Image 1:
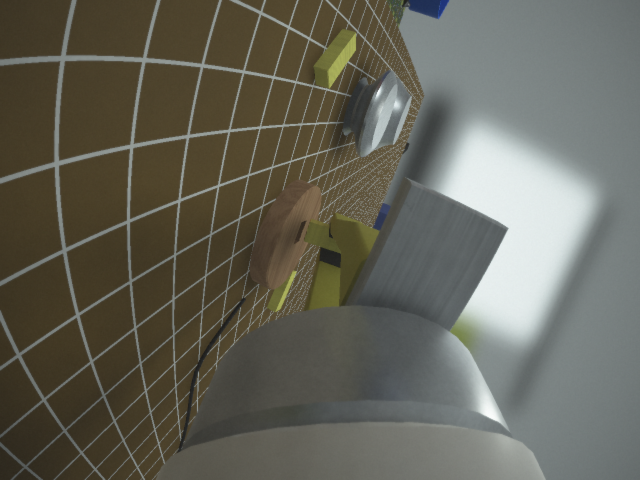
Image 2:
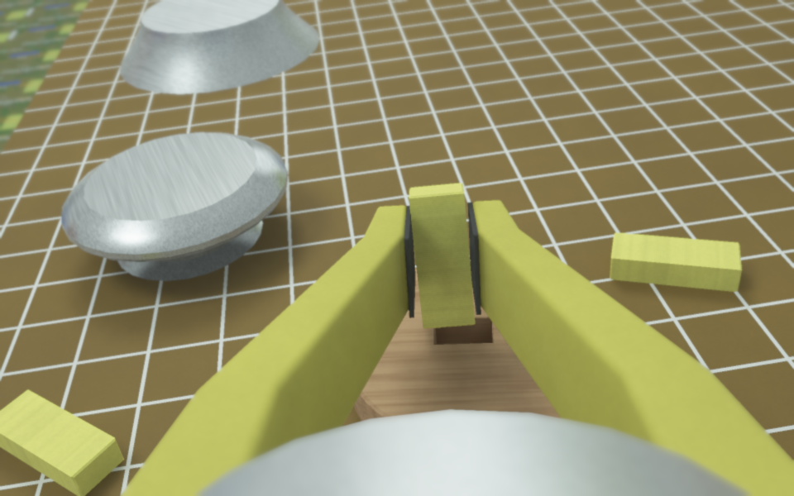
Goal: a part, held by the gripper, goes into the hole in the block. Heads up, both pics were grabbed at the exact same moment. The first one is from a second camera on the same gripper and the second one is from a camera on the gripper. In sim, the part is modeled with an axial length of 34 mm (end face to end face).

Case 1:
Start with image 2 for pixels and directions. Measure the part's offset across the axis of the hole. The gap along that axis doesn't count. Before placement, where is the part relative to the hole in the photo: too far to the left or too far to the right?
It's too far to the left.
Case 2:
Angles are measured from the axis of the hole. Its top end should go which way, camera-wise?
Toward the camera.
